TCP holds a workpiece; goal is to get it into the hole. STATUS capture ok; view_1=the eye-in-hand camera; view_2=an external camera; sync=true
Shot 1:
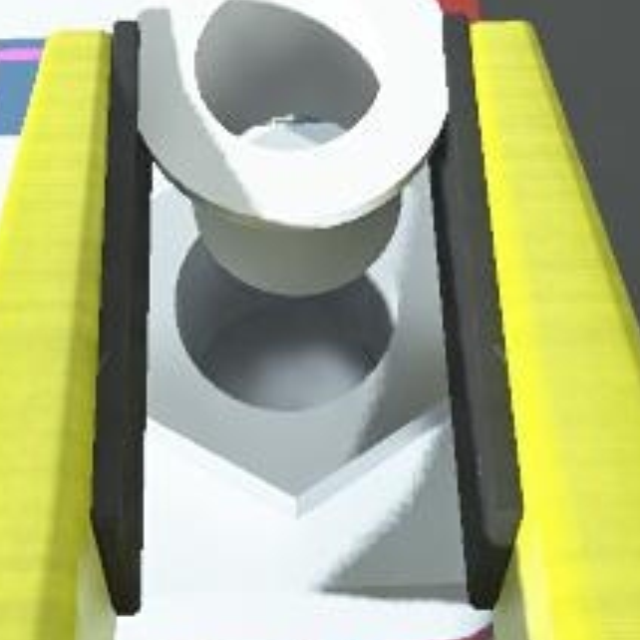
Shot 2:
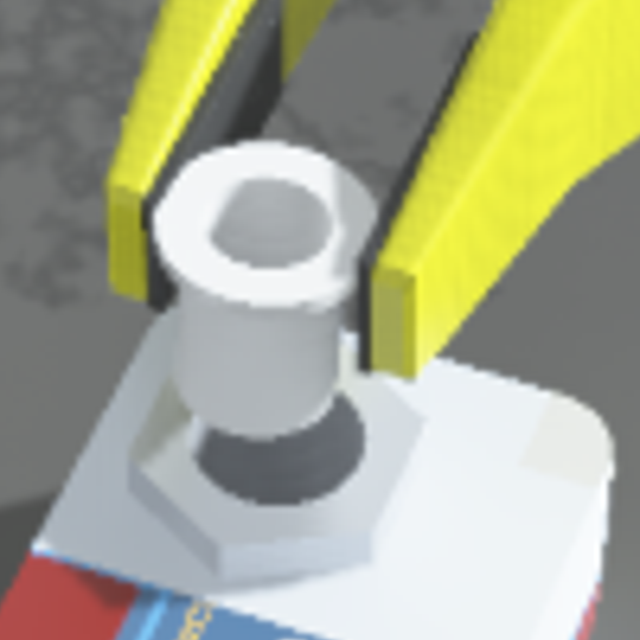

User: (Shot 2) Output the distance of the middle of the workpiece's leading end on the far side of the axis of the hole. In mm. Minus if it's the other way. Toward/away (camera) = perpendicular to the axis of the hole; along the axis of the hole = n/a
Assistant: -2.8
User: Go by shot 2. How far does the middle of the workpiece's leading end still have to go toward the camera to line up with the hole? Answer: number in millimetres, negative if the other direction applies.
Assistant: -2.8
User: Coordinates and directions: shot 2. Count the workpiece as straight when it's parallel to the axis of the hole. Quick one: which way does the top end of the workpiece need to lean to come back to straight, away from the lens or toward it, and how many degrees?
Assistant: Toward the lens, 2.5°
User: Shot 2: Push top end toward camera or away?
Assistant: toward
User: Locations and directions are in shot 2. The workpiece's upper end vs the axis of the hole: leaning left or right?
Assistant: Right
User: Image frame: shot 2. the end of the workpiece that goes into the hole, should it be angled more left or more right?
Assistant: right
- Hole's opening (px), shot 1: (285, 298)
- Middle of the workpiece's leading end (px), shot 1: (296, 191)
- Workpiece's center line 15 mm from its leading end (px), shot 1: (291, 108)
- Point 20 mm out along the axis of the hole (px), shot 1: (282, 191)
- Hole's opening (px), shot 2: (277, 437)
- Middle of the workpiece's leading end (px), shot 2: (256, 378)
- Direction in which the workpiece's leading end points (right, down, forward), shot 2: [-0.06, 0.67, 0.74]
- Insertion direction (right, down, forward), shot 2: [-0.02, 0.64, 0.77]
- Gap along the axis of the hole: 12.7 mm
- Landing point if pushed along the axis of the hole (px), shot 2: (255, 457)
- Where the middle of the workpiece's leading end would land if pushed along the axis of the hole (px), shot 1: (297, 259)
